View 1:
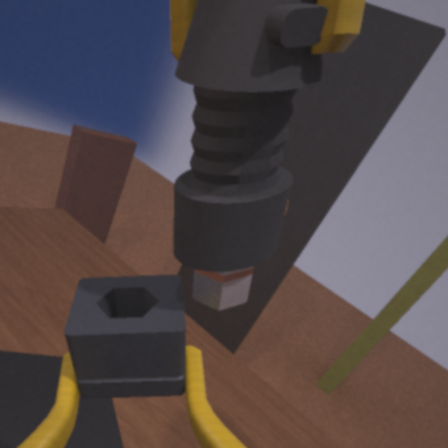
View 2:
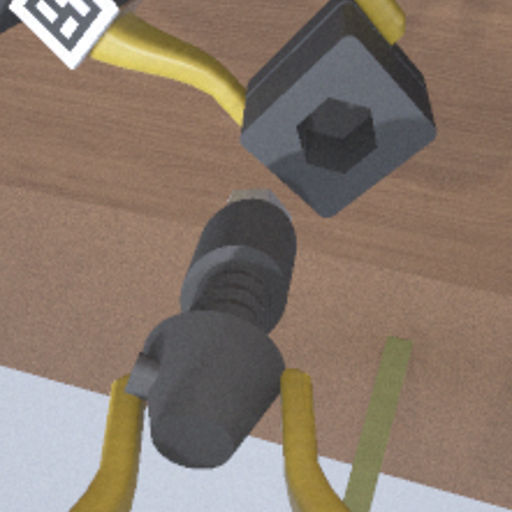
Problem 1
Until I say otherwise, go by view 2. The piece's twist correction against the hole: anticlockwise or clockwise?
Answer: The twist correction is clockwise.
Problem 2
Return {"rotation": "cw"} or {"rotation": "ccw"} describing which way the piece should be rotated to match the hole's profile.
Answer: {"rotation": "cw"}
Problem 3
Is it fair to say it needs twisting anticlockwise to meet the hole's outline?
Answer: No
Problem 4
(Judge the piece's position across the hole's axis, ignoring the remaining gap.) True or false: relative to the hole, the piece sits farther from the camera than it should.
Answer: True
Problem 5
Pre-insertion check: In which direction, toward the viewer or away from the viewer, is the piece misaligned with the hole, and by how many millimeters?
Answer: Away from the viewer, 19 mm
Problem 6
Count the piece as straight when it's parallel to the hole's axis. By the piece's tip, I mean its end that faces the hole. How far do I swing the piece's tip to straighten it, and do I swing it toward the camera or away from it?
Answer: 4°, toward the camera
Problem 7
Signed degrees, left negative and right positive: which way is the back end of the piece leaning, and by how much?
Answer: -6°
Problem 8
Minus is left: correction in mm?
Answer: 16 mm
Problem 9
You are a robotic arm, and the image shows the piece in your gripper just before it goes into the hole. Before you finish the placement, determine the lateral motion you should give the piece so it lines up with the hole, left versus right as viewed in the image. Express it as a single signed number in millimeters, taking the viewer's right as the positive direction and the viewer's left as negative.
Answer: +16 mm
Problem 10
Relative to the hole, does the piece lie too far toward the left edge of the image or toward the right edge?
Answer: It lies too far toward the left edge.
